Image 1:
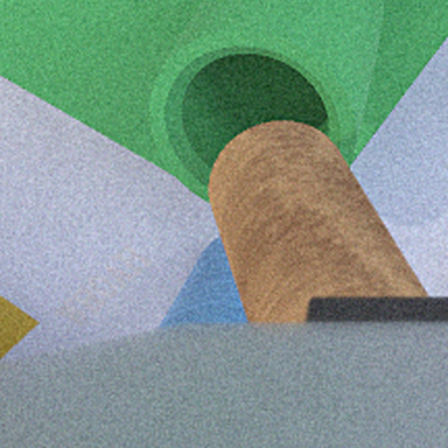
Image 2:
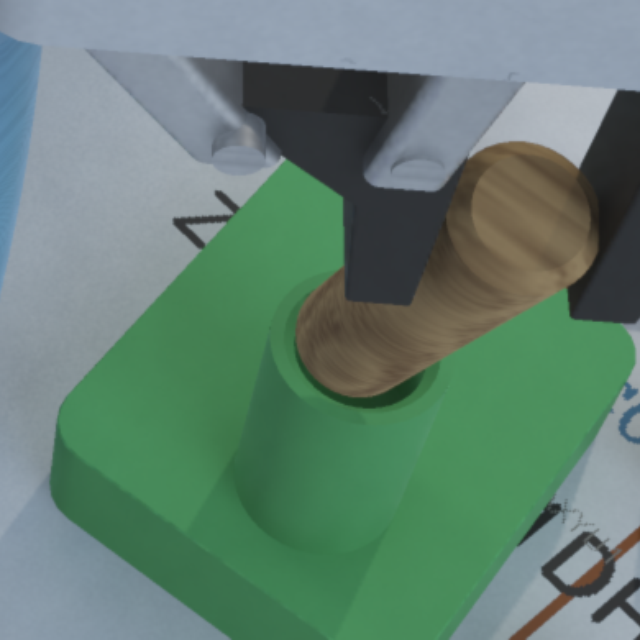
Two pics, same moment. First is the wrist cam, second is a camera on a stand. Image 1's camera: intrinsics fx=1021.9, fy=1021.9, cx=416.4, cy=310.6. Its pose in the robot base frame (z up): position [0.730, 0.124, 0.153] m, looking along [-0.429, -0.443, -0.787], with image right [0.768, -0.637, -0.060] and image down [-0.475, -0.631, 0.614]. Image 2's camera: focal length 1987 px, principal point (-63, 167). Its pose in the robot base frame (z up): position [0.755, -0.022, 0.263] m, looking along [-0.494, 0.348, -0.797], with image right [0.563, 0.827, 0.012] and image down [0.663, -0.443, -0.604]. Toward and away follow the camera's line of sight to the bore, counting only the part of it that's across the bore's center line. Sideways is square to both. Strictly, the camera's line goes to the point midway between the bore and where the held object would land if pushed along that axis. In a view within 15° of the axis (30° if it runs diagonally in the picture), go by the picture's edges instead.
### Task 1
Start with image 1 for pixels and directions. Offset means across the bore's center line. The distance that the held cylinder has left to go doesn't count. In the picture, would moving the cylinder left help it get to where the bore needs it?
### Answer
Yes
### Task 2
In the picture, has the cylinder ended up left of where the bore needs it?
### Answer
No
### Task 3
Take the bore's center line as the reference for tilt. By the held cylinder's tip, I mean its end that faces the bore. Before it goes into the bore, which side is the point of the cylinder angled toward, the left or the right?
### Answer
It's angled toward the left.
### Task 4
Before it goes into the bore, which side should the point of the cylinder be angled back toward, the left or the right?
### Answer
It should be angled back toward the right.
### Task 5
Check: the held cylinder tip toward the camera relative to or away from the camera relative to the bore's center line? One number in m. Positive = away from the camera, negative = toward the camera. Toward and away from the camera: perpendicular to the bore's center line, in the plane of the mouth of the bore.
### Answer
0.0010
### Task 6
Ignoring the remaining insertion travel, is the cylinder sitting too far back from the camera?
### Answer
Yes.
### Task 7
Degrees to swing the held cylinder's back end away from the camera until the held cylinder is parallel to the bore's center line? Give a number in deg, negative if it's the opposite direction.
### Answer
13
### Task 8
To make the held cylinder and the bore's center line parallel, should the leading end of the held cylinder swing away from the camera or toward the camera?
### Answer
toward
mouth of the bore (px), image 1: (253, 129)
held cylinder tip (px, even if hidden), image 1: (276, 180)
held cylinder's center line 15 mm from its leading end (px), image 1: (306, 245)
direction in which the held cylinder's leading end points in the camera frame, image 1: [-0.30, -0.51, 0.80]
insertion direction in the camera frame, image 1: [0.06, -0.61, 0.79]
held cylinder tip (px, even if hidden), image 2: (352, 339)
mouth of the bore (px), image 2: (362, 345)
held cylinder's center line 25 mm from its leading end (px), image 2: (413, 295)
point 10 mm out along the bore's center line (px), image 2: (377, 300)
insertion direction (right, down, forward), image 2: [-0.01, 0.60, 0.80]
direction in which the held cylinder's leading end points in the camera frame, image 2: [-0.07, 0.27, 0.96]
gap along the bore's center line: 0.0064 m
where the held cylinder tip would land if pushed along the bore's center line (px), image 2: (342, 366)
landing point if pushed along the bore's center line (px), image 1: (285, 150)
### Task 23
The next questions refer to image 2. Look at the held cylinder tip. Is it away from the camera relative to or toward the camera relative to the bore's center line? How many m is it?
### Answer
0.0040 m toward
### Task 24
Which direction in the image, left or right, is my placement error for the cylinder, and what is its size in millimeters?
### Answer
Left, 1.4 mm
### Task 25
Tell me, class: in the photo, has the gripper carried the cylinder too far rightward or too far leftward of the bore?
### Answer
It has carried it too far leftward.
